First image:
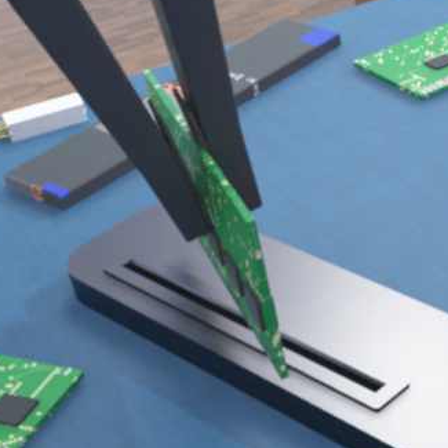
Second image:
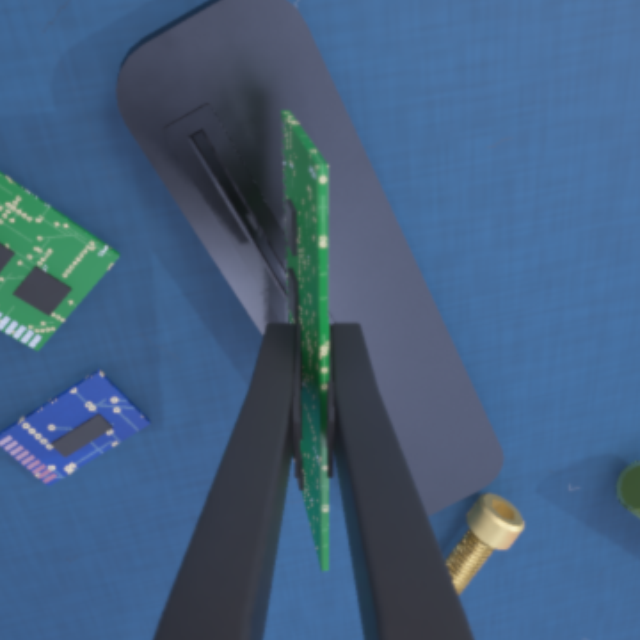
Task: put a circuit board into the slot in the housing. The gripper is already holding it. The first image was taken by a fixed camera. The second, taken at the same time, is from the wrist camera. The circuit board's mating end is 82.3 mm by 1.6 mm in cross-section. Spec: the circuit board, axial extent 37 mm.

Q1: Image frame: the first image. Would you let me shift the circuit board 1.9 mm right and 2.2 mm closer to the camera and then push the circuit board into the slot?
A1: Not yet. Twist the circuit board 26 degrees counterclockwise, as seen from its rear end. Then make that move, and guide it straight in.
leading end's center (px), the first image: [226, 281]
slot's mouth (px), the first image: [243, 319]
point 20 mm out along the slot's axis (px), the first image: [227, 246]
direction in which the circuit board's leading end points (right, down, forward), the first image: [0.13, 0.81, 0.57]
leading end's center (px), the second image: [290, 304]
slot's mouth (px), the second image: [290, 292]
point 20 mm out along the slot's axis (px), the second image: [306, 337]
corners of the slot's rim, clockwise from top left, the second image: [193, 143], [204, 137], [364, 407], [355, 412]
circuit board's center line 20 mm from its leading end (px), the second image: [307, 351]
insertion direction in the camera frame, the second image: [-0.20, -0.49, 0.85]
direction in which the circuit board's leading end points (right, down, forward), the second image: [-0.18, -0.47, 0.87]
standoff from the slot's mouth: 9.7 mm
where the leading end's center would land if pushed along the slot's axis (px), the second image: [283, 283]
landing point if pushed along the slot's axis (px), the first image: [233, 316]
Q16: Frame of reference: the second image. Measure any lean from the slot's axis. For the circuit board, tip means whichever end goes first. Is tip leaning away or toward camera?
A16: away
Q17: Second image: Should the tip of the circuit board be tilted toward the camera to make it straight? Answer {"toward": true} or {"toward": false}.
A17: {"toward": true}
